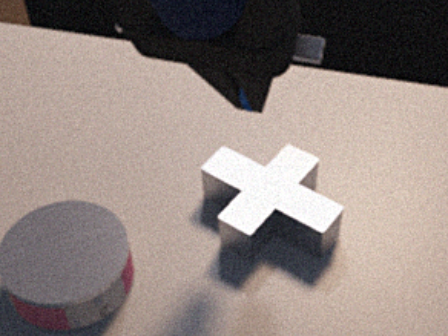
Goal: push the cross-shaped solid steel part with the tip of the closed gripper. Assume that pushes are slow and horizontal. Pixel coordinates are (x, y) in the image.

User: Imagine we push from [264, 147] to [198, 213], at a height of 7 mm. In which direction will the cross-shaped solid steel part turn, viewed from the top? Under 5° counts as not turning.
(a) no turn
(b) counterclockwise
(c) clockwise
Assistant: b
